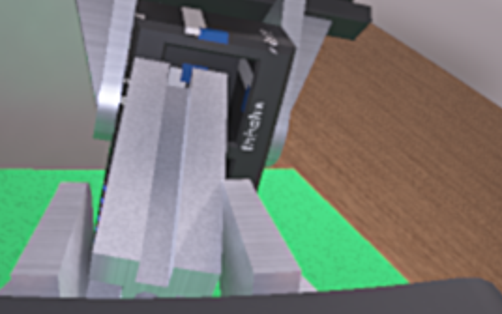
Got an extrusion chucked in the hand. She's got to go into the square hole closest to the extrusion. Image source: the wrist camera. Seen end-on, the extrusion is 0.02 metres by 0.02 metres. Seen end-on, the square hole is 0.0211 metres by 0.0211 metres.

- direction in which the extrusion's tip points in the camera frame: [0.13, -0.56, 0.82]
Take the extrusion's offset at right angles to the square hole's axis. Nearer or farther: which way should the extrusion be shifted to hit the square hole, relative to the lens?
Farther
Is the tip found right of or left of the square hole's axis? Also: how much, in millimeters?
7 mm left
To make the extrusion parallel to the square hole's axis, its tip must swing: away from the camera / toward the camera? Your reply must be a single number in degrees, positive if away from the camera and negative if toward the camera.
16
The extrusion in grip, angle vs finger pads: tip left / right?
right
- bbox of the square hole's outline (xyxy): [150, 46, 257, 144]
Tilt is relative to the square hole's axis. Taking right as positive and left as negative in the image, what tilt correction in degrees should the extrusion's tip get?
-9°
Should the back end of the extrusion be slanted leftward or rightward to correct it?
It should be slanted rightward.
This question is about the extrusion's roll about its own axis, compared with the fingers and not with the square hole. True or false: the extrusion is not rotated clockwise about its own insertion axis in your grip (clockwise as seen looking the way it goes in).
False
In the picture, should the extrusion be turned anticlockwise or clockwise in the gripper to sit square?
anticlockwise
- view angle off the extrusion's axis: 38°
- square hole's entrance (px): (203, 97)
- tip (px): (173, 102)
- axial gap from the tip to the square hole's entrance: 7 mm
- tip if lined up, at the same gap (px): (205, 107)
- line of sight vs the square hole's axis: 22°
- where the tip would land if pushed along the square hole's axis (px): (172, 91)
